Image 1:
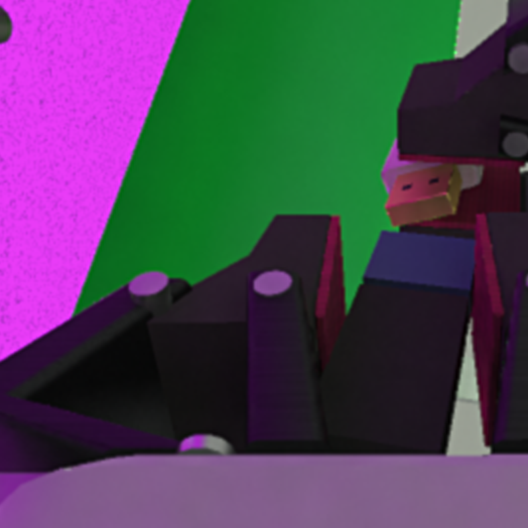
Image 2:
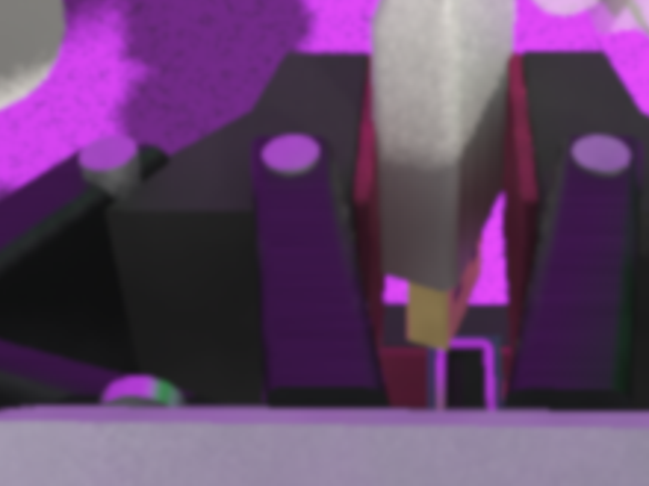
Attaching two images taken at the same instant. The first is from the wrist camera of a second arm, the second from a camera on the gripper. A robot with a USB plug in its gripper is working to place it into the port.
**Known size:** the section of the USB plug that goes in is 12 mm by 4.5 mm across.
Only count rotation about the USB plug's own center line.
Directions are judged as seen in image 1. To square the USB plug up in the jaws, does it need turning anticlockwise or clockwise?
Clockwise
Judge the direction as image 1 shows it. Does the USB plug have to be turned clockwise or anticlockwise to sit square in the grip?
Clockwise
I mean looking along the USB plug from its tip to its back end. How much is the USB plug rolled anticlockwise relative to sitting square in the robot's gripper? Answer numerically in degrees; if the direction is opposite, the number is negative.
20
